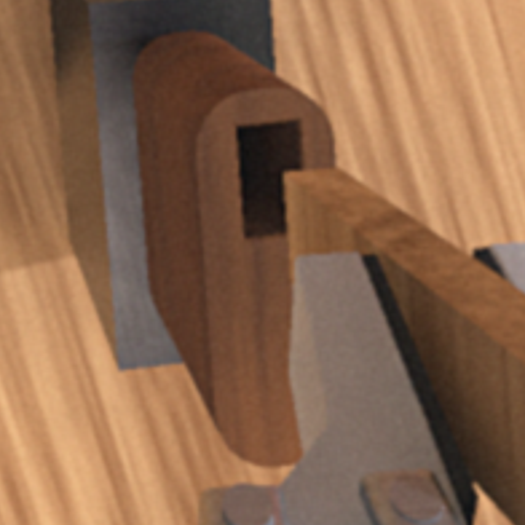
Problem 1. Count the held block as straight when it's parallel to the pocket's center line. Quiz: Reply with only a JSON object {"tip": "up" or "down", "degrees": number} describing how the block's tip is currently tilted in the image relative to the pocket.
{"tip": "down", "degrees": 2.3}

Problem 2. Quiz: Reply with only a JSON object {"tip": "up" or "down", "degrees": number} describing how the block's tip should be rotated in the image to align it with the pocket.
{"tip": "up", "degrees": 2.3}
